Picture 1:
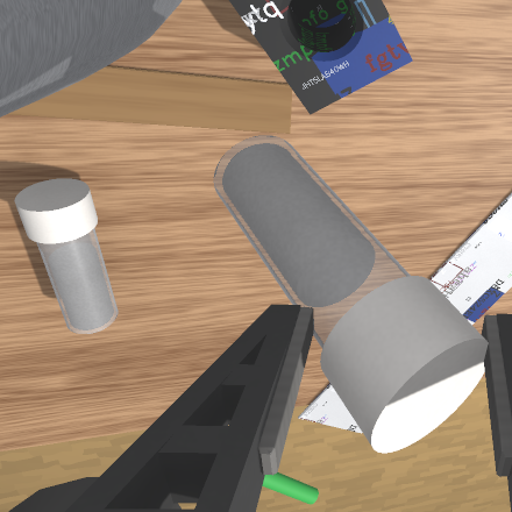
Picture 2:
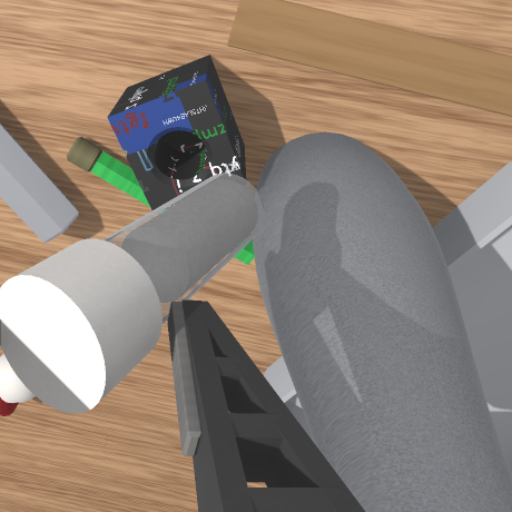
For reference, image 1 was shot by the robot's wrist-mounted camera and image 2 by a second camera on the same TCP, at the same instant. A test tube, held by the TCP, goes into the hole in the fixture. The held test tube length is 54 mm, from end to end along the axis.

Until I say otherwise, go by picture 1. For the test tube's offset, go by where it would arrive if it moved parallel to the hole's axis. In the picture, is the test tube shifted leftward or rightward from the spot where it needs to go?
It's shifted leftward.
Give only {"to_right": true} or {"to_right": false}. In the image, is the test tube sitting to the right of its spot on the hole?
{"to_right": false}
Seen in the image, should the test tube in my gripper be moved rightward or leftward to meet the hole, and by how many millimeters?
Rightward, 12.8 mm
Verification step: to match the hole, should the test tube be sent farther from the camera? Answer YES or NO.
NO
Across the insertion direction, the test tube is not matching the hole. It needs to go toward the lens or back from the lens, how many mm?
Toward the lens, 14.2 mm.
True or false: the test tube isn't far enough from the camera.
False
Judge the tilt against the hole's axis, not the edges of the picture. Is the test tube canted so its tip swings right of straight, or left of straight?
Left
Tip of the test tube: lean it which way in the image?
Right
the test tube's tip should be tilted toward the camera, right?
no
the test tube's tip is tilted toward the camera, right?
yes
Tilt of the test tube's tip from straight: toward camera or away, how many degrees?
Toward, 3°
